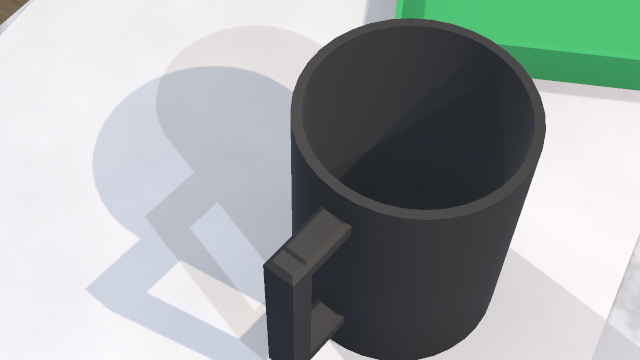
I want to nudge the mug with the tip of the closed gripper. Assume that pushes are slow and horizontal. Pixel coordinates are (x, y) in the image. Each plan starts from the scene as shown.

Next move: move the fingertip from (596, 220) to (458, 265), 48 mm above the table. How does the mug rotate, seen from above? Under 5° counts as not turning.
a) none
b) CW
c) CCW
b

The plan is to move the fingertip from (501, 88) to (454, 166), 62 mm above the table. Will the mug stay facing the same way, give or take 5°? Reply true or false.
false

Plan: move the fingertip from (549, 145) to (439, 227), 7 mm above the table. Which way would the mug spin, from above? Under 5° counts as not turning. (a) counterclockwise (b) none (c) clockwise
b

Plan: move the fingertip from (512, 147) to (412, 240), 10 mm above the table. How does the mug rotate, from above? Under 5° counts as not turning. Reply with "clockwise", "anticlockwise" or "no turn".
no turn

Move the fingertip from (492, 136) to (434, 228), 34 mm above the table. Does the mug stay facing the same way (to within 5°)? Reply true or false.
false

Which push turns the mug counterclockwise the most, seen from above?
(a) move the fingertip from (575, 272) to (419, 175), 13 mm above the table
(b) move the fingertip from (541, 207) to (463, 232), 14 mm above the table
(a)
